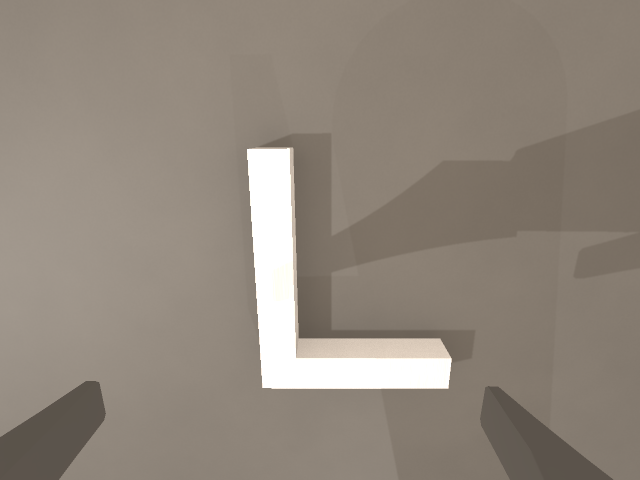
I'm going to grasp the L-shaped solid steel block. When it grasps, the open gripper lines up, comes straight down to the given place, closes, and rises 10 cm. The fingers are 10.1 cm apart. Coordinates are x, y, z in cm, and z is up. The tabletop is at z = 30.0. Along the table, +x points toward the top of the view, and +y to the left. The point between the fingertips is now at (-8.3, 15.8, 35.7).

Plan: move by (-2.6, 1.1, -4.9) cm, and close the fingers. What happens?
A finger hits the L-shaped solid steel block on the way in.

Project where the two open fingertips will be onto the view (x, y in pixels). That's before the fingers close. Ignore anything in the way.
(159, 366) and (398, 369)

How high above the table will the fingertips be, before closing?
0.8 cm
